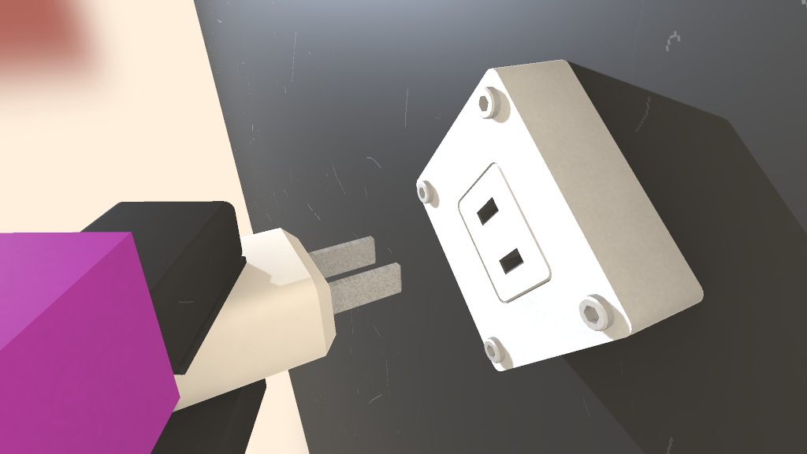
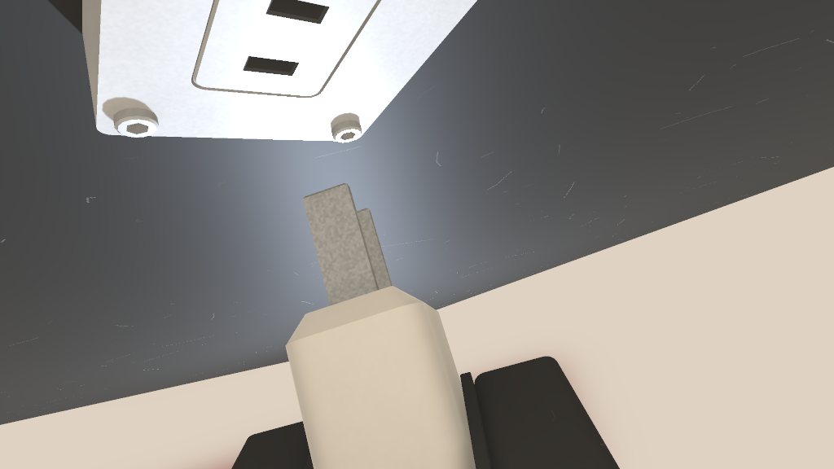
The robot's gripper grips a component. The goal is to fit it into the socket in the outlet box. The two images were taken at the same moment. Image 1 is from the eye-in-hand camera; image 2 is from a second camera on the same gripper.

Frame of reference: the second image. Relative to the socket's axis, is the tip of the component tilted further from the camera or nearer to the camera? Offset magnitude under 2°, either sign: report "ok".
ok

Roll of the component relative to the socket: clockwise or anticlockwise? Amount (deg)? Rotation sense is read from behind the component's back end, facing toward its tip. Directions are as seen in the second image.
anticlockwise, 41°

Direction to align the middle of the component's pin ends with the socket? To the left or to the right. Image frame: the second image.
left

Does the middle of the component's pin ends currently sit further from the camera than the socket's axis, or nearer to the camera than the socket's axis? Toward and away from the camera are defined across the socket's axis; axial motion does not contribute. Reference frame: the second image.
further

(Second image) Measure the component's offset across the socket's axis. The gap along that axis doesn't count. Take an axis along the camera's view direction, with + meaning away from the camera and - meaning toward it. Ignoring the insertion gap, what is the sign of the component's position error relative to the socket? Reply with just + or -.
+

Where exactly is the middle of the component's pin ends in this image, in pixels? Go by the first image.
[386, 262]

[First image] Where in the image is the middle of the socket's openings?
[498, 236]

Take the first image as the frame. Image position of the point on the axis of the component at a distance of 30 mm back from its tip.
[242, 305]

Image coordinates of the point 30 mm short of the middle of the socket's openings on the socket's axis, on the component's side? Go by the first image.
[379, 272]

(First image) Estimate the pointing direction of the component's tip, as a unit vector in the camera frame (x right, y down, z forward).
[0.89, -0.24, 0.39]

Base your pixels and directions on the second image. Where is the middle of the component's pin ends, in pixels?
[339, 203]

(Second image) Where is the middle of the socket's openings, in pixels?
[283, 40]

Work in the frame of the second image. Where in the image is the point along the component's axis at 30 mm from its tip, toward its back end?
[396, 409]

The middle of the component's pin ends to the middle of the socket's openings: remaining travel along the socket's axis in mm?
26 mm

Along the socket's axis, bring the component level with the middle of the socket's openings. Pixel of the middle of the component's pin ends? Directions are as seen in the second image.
[298, 53]

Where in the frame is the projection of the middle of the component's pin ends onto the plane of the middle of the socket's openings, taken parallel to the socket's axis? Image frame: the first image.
[488, 232]
